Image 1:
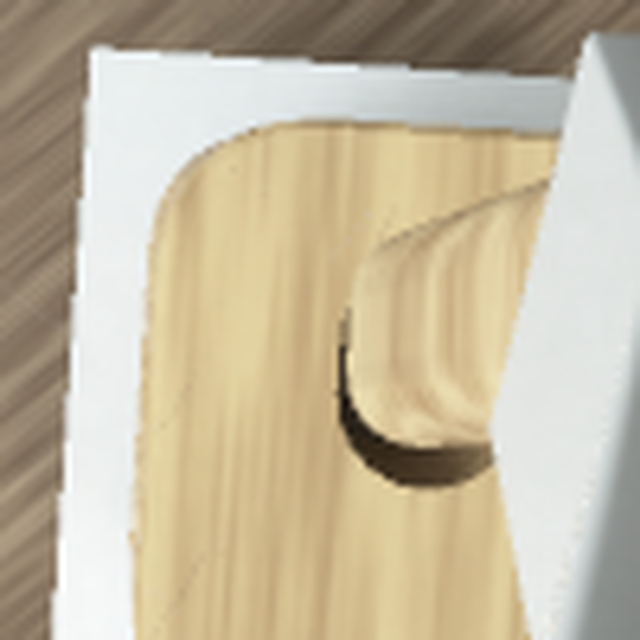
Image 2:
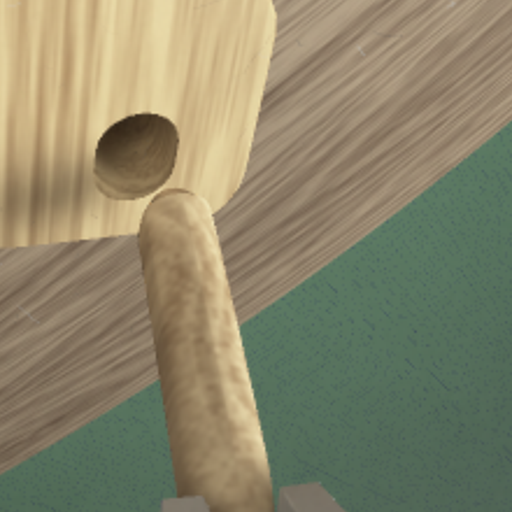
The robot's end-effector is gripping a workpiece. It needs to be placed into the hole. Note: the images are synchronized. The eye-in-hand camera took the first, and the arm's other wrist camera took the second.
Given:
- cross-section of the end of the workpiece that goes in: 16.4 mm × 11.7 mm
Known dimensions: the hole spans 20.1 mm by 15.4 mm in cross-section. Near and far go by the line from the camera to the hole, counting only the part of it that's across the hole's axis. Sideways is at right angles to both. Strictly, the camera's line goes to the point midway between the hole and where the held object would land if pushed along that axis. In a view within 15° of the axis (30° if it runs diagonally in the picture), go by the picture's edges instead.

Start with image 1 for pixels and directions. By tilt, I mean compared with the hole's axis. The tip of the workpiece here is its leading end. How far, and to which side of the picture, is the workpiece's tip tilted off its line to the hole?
8° to the left
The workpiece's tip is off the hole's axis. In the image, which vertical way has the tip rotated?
Down
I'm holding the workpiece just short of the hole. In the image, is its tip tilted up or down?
Down
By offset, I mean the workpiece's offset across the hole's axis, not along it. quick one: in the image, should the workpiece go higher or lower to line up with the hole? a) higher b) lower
b
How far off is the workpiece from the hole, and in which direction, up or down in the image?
3.0 mm up
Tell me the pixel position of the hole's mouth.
(433, 368)
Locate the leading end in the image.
(409, 340)
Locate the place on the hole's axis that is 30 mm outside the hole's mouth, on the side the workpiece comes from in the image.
(493, 404)
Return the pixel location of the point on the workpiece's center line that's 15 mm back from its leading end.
(465, 329)
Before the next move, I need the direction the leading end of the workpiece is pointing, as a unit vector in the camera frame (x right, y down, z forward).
[-0.15, 0.19, 0.97]
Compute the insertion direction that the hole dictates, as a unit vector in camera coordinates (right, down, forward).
[-0.01, 0.08, 1.00]
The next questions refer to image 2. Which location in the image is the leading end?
(170, 206)
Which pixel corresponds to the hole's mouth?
(136, 158)
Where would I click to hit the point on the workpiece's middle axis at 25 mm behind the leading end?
(194, 330)
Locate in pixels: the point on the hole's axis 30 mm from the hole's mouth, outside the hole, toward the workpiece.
(189, 281)
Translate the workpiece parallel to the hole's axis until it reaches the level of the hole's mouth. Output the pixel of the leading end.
(152, 168)
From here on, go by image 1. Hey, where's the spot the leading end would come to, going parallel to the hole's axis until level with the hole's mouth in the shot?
(393, 331)
